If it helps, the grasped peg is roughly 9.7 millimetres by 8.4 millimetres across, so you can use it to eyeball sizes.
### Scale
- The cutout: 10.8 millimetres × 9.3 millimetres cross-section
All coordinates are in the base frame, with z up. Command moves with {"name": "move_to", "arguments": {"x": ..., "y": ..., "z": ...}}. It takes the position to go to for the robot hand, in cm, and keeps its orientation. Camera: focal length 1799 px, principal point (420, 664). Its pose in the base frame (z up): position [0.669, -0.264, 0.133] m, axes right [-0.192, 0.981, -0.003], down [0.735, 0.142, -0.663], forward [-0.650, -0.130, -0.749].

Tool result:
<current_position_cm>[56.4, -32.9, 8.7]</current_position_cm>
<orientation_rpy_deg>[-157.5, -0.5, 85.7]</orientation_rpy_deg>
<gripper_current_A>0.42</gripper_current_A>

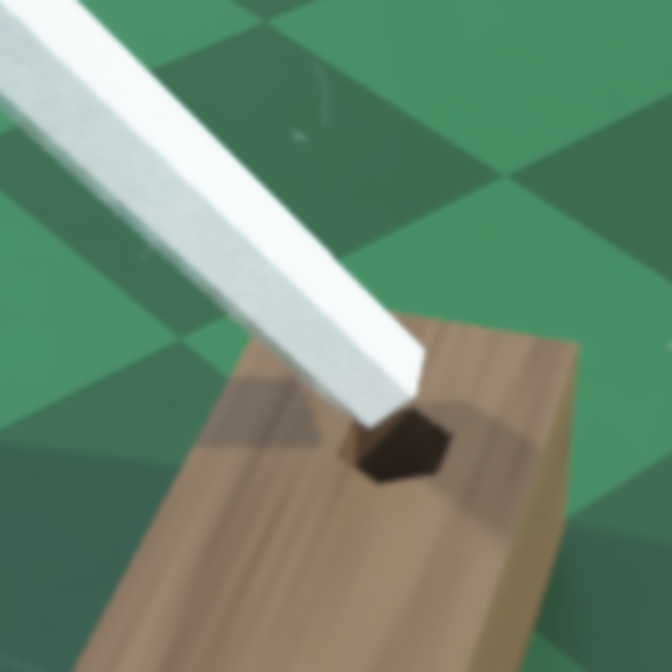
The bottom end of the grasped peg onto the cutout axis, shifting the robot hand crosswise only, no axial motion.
{"name": "move_to", "arguments": {"x": 56.7, "y": -32.7, "z": 8.7}}
